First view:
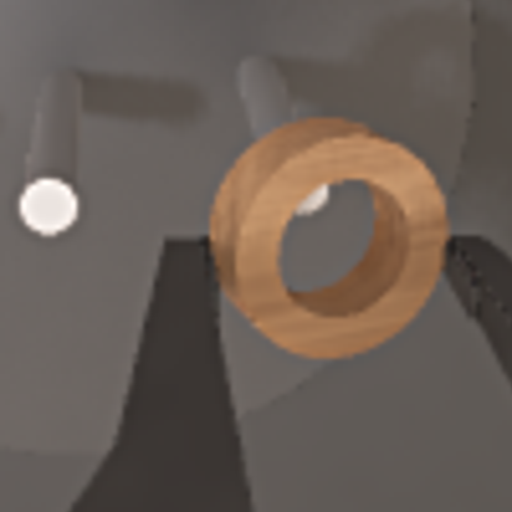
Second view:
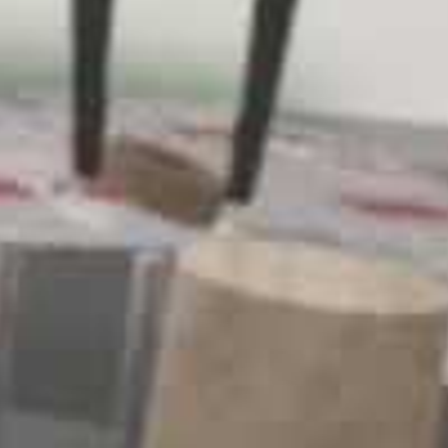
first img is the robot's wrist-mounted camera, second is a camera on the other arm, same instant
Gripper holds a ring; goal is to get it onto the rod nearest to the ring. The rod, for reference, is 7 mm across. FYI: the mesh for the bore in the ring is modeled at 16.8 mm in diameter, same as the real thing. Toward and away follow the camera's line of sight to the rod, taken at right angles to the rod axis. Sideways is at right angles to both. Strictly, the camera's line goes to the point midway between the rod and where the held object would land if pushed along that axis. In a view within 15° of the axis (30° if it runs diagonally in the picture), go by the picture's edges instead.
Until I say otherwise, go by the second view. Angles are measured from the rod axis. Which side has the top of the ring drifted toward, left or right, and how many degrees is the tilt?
Right, 16°

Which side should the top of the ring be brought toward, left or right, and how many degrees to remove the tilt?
Left, 16°

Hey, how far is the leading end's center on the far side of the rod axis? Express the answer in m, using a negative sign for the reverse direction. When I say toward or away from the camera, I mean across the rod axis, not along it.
-0.0010

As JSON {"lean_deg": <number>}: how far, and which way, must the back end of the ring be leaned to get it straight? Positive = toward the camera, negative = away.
{"lean_deg": -4}

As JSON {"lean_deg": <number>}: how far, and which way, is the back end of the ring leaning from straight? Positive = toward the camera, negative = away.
{"lean_deg": 4}
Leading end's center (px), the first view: (312, 225)
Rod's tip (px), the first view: (301, 187)
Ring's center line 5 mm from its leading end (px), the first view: (329, 238)
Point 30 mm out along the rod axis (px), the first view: (332, 267)
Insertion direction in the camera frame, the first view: [0.00, -0.28, 0.96]
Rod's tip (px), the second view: (151, 256)
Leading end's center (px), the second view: (156, 201)
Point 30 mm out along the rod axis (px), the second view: (166, 118)
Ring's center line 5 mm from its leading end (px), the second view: (165, 180)
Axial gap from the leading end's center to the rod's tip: 0.0123 m
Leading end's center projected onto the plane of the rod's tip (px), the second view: (150, 257)
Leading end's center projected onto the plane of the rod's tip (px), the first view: (300, 195)
